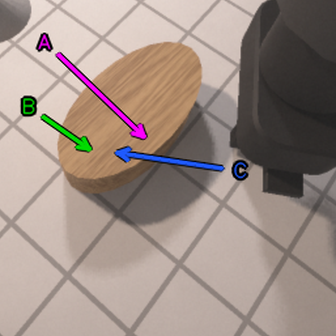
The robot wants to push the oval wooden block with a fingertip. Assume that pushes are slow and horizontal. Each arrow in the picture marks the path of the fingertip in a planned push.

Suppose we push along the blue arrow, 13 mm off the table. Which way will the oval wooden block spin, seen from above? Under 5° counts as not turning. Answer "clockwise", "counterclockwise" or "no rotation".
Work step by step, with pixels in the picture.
The push goes from (221, 168) to (117, 152).
In the picture, it goes mostly left.
The center of mass is at (131, 116).
The push's line passes below the center of mass.
Pushing left, below the center of mass, turns it clockwise.
Answer: clockwise
